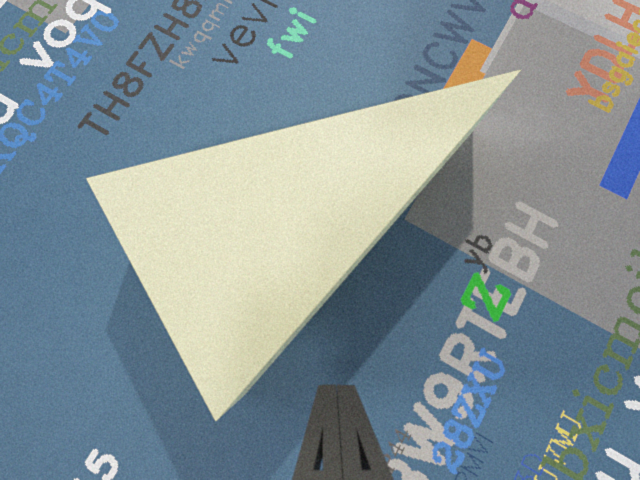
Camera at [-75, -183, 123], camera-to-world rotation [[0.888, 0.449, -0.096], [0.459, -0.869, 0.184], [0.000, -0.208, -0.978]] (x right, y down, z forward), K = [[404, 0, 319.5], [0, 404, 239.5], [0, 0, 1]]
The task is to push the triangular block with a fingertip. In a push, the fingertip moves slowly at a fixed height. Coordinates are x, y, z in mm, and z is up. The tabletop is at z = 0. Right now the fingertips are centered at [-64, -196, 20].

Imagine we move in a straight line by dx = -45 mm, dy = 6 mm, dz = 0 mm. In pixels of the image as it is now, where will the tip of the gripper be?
[187, 285]

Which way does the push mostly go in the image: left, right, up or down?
left

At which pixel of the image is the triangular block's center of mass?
[287, 228]

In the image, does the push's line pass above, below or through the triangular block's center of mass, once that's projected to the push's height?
Below it

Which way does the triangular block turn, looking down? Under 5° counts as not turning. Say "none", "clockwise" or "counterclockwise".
clockwise
